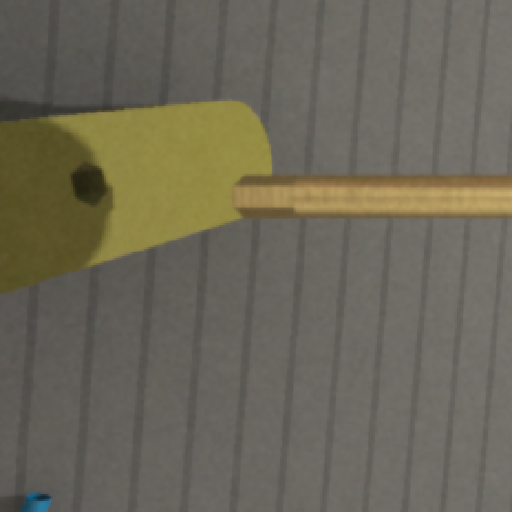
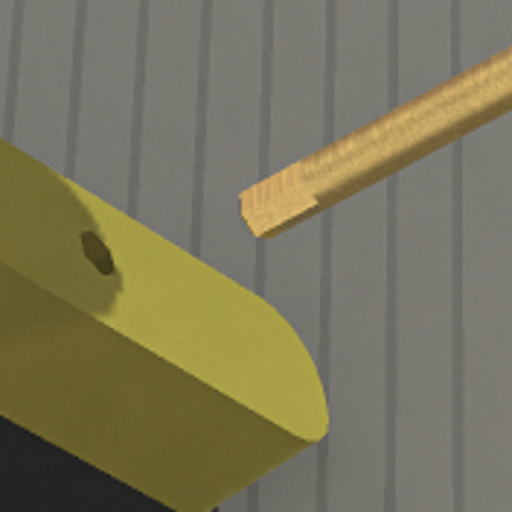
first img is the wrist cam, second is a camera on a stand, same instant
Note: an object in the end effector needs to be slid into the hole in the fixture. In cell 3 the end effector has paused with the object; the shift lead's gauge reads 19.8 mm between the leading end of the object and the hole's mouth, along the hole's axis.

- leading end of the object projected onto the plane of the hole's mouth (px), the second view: [132, 298]

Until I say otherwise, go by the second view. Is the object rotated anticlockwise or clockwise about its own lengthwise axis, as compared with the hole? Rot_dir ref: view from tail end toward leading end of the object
clockwise

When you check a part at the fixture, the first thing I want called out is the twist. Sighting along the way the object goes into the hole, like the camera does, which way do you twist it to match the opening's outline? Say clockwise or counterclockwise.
counterclockwise
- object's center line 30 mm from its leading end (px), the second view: [449, 111]
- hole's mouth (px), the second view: [97, 252]

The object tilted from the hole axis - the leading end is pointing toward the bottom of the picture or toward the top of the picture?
up

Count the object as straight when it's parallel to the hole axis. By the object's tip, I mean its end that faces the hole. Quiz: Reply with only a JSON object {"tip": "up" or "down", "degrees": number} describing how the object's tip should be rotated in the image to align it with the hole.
{"tip": "down", "degrees": 5}

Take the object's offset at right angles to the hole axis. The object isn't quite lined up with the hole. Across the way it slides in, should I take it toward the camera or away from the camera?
toward
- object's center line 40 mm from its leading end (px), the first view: [491, 196]

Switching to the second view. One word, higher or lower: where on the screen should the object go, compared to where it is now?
higher

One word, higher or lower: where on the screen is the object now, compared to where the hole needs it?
lower

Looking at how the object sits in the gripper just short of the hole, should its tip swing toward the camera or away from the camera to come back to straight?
Its tip should swing 2° toward the camera.

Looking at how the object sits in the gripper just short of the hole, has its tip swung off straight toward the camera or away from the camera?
Its tip has swung 2° away from the camera.
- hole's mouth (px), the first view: [89, 183]
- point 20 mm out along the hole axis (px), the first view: [214, 173]
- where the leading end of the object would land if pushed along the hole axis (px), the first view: [123, 206]
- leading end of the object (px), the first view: [241, 196]
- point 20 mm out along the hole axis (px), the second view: [219, 170]
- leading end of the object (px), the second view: [252, 217]
